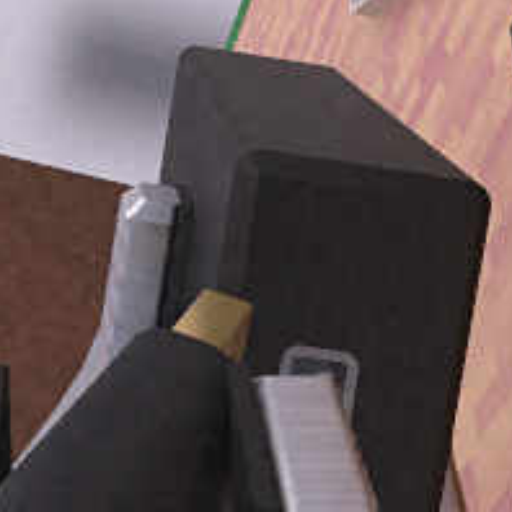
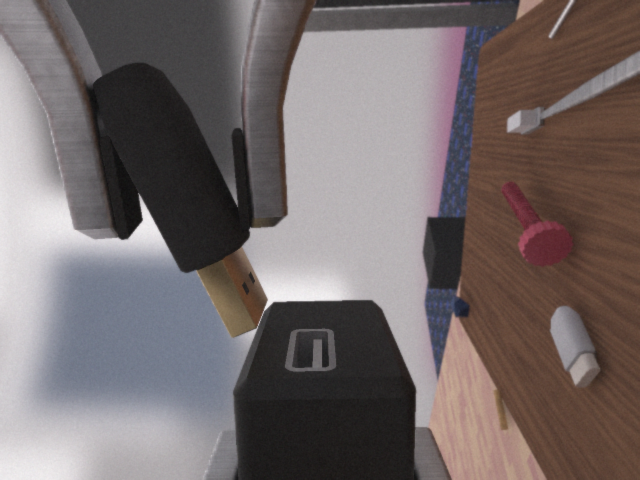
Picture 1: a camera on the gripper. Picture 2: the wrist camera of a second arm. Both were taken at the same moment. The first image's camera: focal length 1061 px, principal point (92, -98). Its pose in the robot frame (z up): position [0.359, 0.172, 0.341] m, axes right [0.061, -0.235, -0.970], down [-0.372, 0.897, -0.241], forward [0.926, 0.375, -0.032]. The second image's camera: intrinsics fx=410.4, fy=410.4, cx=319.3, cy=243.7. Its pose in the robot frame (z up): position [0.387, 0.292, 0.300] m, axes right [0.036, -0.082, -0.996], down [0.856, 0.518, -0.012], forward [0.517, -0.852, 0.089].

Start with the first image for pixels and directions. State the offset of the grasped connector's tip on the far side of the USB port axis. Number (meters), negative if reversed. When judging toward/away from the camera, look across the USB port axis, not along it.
-0.0100

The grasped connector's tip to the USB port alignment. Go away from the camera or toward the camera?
away

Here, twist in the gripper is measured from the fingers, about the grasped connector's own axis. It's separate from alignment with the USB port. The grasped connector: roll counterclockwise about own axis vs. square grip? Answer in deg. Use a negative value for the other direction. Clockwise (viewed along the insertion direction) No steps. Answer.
-12

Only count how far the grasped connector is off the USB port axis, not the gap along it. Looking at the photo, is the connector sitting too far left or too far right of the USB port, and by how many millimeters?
Too far left, 6.0 mm

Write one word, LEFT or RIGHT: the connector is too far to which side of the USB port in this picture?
LEFT

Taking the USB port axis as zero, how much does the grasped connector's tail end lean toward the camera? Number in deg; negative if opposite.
10

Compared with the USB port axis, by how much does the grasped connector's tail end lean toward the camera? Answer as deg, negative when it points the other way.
10

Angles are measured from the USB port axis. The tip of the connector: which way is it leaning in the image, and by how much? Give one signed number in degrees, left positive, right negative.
-21°

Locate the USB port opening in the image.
(309, 426)

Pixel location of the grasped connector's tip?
(216, 359)

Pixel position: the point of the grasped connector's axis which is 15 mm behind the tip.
(164, 438)

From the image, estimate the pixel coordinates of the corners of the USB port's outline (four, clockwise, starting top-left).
(293, 354), (348, 363), (326, 497), (271, 488)

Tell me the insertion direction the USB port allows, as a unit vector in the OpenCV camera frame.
[-0.01, -0.03, 1.00]

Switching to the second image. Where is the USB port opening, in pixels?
(311, 347)

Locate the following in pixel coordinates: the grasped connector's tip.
(251, 318)

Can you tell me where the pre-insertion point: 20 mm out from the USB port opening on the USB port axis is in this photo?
(308, 217)

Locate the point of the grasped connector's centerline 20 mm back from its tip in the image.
(195, 208)

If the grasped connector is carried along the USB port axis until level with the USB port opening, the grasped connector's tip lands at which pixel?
(252, 333)

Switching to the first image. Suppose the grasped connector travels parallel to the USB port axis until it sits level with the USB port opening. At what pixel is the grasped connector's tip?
(213, 346)

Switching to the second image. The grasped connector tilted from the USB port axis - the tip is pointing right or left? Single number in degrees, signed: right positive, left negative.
23

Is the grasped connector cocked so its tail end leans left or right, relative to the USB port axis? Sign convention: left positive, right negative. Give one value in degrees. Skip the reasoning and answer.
23
